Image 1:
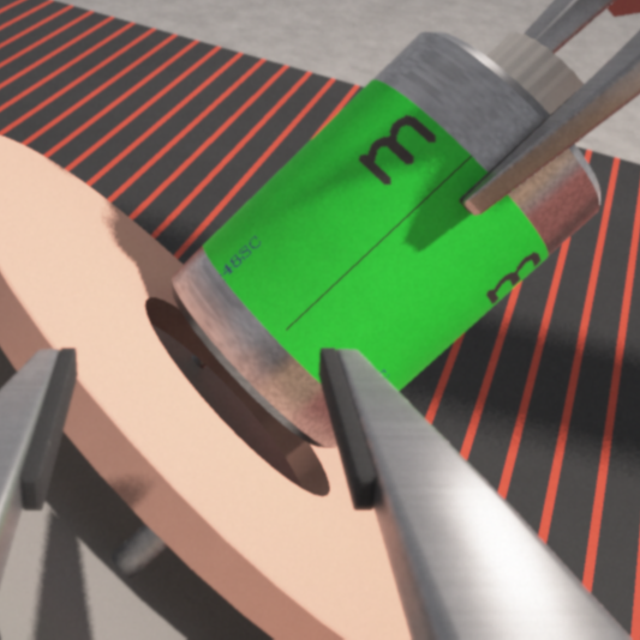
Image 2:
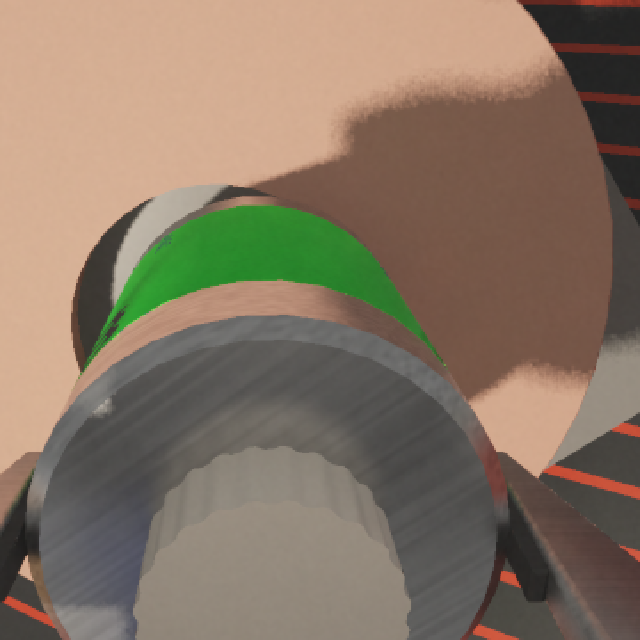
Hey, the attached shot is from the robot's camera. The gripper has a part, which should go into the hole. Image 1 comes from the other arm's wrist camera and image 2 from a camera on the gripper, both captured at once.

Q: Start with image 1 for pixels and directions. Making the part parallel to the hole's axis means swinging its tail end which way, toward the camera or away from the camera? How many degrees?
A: 1° toward
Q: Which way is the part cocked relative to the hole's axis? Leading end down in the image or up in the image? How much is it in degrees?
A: 0°
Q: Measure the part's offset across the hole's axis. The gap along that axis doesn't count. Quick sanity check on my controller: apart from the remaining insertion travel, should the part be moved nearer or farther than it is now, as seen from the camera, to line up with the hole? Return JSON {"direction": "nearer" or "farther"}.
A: {"direction": "nearer"}
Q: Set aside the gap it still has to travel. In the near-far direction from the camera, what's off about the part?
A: It's too far from the camera.
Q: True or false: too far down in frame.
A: False
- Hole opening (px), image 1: [239, 392]
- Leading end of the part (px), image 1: [248, 364]
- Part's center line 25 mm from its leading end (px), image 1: [326, 292]
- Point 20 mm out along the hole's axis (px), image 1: [302, 333]
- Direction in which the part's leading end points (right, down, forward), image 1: [-0.71, 0.69, 0.16]
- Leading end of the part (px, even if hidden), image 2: [258, 335]
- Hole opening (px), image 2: [218, 334]
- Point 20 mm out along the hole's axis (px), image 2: [213, 367]
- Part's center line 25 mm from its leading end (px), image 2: [260, 380]
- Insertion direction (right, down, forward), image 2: [-0.01, -0.40, 0.92]
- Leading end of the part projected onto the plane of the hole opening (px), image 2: [258, 328]
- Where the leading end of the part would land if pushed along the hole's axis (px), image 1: [234, 378]
